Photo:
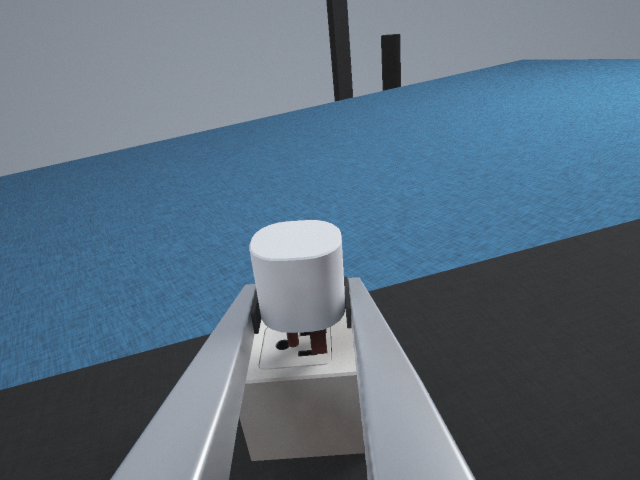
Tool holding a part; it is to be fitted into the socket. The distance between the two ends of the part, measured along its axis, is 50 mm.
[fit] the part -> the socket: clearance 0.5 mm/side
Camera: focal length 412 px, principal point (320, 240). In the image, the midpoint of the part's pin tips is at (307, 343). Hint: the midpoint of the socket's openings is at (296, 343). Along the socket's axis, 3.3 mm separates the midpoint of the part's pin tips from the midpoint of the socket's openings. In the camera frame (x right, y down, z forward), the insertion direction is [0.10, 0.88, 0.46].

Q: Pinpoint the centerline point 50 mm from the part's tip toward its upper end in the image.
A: (295, 238)
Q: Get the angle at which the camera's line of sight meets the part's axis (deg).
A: 49 degrees
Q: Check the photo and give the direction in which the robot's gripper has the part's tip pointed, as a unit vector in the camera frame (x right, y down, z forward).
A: [0.07, 0.89, 0.46]
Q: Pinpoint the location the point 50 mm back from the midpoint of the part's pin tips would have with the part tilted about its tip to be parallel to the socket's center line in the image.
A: (291, 238)
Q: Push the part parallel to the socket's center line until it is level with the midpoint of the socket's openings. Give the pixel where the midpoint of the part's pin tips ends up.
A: (308, 349)
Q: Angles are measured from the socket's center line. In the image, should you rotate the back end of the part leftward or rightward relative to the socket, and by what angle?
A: Leftward, 2°
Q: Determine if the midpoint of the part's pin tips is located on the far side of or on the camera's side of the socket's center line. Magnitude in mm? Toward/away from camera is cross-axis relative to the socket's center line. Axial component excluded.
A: Camera's side, 4.9 mm
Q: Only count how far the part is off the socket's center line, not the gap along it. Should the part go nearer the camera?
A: No
